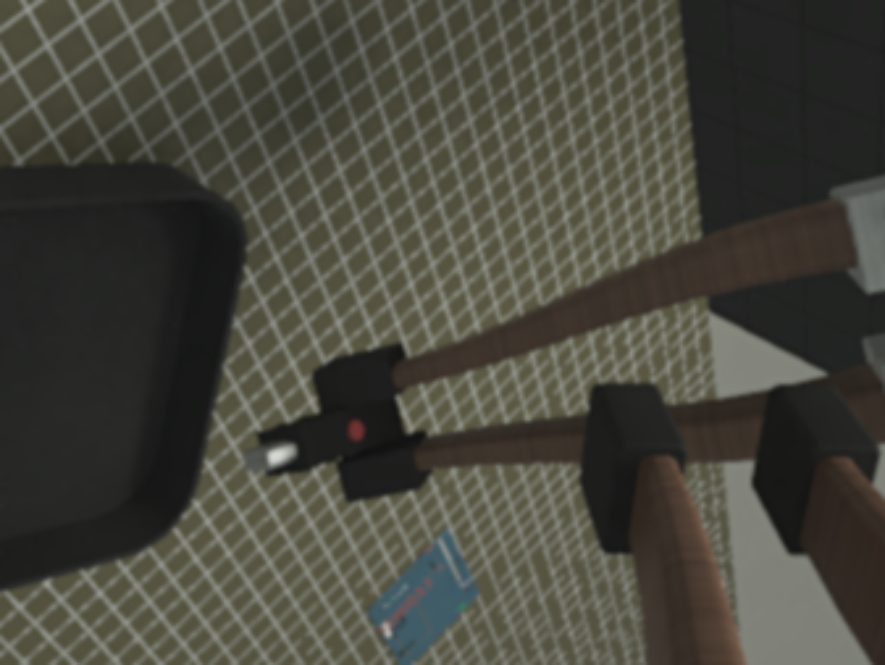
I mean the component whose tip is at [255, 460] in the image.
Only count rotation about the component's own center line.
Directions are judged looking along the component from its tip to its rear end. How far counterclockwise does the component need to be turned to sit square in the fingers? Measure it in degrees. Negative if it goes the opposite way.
-1.8
